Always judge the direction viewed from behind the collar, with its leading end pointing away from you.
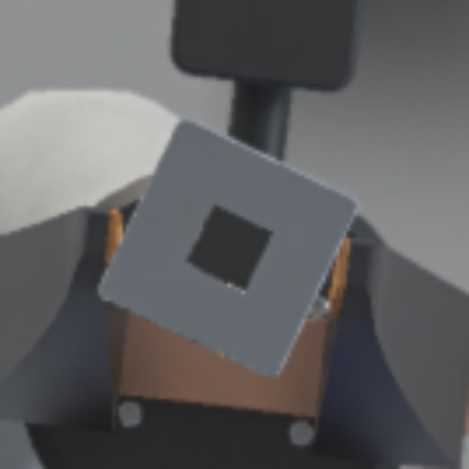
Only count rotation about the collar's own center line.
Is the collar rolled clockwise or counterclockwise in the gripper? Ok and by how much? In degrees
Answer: 19° counterclockwise
